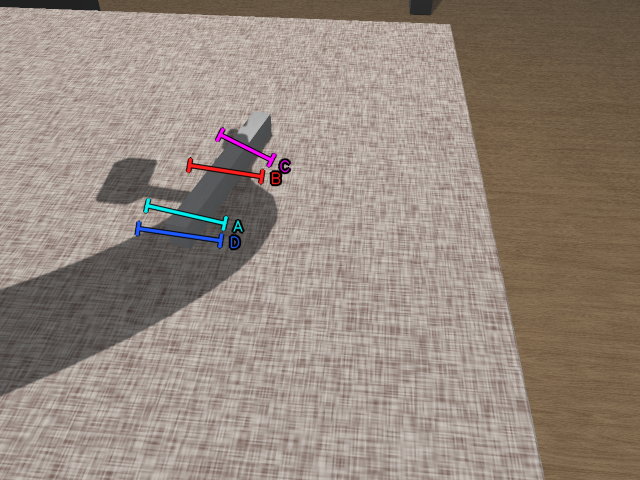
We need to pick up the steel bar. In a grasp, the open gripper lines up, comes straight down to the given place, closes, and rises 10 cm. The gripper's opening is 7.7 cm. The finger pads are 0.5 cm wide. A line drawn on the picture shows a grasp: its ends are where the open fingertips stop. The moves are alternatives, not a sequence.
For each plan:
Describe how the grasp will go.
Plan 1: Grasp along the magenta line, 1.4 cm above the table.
It swings in the fingers, since they grip too far from its center of mass.
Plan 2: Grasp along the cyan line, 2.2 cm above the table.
It swings in the fingers, since they grip too far from its center of mass.
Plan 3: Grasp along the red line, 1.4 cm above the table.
It's held firmly, and lifts cleanly.
